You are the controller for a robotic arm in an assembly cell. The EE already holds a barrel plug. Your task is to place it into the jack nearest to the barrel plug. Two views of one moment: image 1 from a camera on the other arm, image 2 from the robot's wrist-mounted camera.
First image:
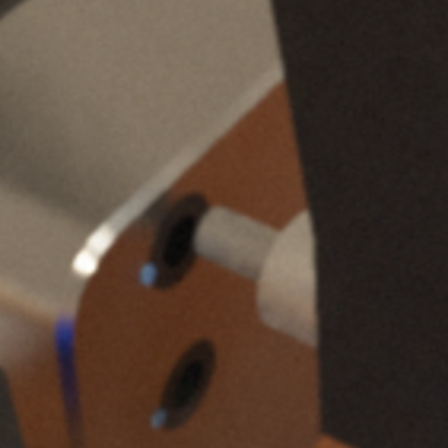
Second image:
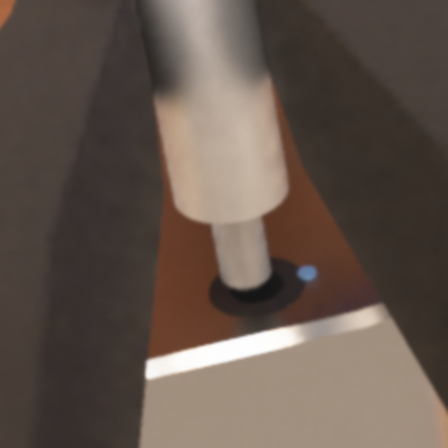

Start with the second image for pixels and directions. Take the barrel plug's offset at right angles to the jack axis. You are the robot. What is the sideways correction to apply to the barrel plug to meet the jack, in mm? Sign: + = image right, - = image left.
+0.9 mm
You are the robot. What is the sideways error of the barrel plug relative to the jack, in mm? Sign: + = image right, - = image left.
-0.9 mm
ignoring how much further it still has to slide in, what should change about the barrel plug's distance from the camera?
make it farther
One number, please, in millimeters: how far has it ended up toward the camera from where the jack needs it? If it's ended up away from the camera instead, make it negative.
+2.3 mm
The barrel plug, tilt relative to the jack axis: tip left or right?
left
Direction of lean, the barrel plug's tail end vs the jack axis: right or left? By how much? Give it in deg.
2 degrees right
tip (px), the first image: (205, 228)
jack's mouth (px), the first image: (179, 241)
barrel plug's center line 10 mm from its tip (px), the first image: (284, 264)
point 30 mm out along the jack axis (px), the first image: (431, 349)
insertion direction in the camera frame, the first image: [-0.87, -0.34, 0.36]
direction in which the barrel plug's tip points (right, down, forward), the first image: [-0.85, -0.35, 0.40]
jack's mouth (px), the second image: (256, 286)
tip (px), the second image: (247, 279)
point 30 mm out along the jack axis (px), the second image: (200, 43)
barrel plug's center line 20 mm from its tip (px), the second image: (217, 116)
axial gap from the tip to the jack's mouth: 2.7 mm
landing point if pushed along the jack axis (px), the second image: (252, 300)
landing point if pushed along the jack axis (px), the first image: (183, 219)
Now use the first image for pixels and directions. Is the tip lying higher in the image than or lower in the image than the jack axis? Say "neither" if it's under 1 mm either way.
higher
